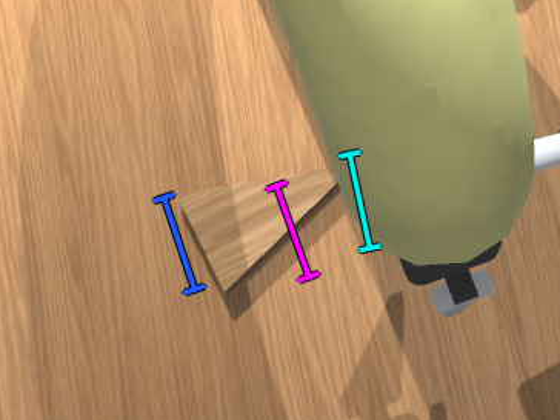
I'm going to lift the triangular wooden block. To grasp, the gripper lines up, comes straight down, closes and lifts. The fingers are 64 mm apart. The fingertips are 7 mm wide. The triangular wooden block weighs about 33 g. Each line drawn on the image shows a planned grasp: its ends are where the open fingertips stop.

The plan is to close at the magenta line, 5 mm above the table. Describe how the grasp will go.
A finger hits the triangular wooden block on the way in.
